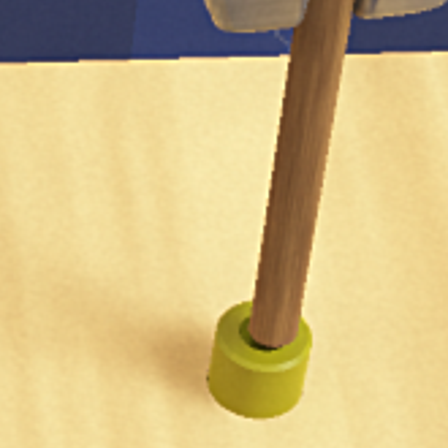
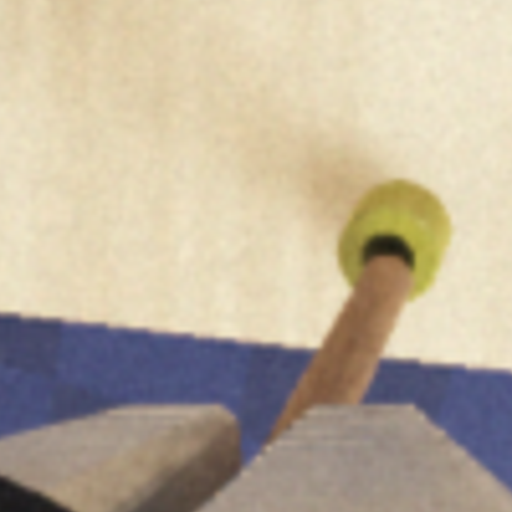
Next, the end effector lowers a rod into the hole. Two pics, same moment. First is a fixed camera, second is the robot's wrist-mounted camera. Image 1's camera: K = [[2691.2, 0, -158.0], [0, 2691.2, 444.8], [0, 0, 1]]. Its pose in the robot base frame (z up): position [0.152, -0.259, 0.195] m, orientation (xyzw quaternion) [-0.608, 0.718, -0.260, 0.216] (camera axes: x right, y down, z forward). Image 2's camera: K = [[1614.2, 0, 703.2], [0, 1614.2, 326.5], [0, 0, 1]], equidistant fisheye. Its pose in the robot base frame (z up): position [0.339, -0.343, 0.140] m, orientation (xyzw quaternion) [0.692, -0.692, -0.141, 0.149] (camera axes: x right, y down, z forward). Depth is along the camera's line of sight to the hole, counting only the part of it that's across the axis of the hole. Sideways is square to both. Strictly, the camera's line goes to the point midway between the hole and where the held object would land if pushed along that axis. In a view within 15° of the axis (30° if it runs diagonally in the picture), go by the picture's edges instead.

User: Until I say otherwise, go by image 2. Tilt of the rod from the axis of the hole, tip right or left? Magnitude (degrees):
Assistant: right, 1°
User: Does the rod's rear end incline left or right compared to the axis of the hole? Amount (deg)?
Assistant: left, 1°
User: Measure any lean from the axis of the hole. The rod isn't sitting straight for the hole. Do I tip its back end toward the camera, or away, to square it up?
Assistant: Away
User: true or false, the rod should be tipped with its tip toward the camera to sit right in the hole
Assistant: true
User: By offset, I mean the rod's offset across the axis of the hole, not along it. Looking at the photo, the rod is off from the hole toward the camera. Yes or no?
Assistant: No
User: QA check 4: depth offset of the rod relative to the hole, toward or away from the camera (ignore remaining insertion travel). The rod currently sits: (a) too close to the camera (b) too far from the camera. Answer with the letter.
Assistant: b
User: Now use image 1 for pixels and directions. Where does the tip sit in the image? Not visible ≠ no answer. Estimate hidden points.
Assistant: [273, 329]
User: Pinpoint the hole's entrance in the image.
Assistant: [264, 332]
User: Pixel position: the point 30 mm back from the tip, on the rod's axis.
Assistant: [317, 52]
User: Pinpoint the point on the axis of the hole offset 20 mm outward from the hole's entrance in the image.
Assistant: [297, 162]
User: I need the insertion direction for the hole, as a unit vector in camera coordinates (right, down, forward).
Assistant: [-0.01, 0.64, 0.77]
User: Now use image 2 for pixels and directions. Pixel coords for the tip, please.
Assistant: [387, 280]
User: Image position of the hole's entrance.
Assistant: [387, 258]
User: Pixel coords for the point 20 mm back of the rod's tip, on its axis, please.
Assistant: [332, 386]
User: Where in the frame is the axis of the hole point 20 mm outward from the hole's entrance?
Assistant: [336, 369]
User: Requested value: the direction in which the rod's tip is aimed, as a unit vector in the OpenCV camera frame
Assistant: [0.00, -0.37, 0.93]
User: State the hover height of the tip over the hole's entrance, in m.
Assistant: 0.0017 m
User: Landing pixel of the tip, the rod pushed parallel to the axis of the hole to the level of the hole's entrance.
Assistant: [391, 272]
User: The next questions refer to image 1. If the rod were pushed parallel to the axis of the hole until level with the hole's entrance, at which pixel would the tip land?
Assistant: [270, 342]
